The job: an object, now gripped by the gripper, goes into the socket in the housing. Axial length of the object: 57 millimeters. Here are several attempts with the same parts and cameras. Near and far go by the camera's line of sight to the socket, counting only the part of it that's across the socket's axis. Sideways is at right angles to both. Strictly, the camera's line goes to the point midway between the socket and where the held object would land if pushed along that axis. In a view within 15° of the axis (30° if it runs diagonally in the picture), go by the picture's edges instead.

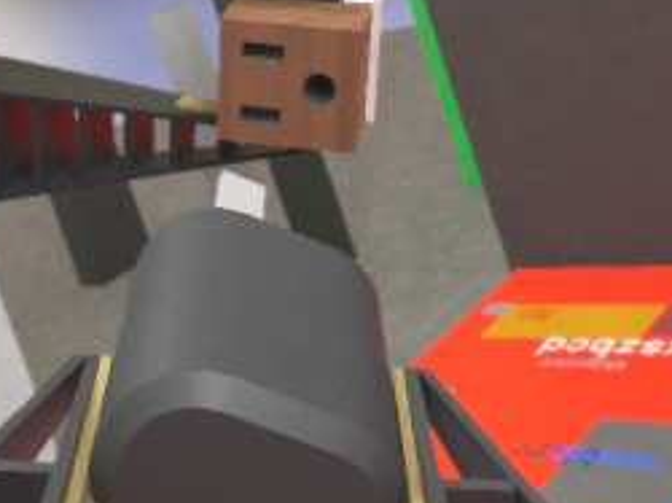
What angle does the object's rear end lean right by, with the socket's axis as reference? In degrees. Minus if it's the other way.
9
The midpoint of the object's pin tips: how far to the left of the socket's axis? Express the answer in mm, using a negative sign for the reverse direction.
-5
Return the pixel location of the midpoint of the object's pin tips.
(257, 232)

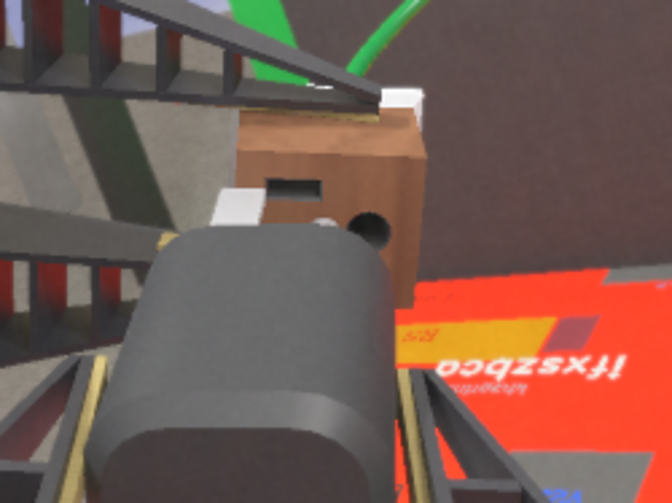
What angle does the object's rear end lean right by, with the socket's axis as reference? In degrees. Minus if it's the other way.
-5
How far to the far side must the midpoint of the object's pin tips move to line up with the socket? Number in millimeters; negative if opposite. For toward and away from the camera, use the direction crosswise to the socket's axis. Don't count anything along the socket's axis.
1
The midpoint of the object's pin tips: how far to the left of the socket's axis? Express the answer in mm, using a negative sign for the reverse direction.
6
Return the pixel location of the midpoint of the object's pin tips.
(282, 231)

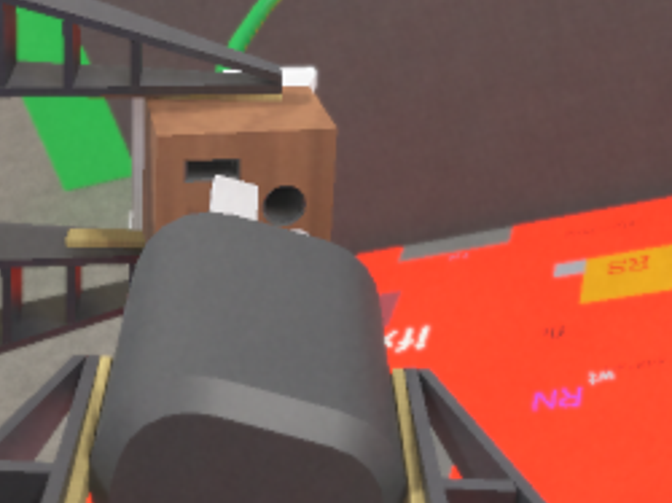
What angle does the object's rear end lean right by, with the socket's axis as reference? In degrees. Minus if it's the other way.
-11
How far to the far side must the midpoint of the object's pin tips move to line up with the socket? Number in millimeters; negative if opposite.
0
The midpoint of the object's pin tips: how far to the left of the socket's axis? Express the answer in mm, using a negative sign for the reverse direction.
0
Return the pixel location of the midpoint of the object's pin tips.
(257, 232)

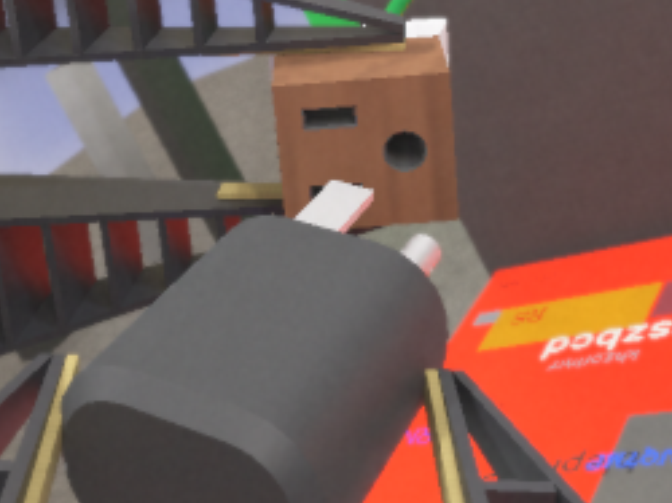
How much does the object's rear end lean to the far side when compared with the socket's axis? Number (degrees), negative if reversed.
0
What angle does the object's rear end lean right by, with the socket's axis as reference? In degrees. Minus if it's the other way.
-25
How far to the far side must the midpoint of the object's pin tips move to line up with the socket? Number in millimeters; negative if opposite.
-5
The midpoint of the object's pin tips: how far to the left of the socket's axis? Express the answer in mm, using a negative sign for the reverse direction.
-2
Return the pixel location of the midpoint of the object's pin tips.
(385, 237)

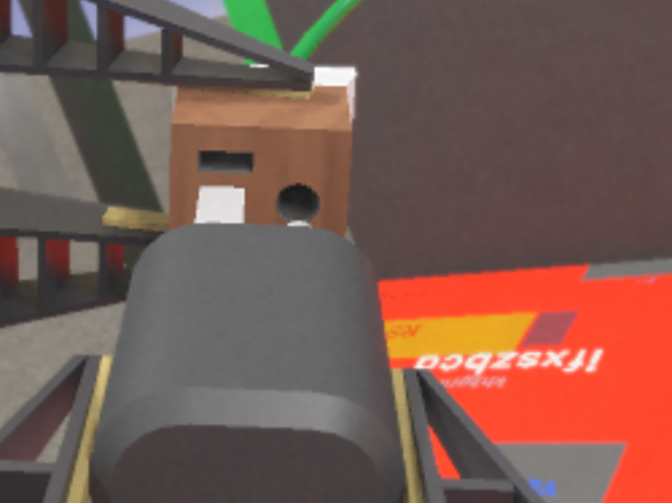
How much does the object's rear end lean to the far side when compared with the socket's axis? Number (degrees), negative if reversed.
0
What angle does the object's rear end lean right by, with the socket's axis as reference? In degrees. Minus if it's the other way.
0
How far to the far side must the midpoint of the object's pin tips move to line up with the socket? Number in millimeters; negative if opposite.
0
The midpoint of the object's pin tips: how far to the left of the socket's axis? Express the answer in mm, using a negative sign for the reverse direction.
0
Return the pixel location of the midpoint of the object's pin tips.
(257, 232)
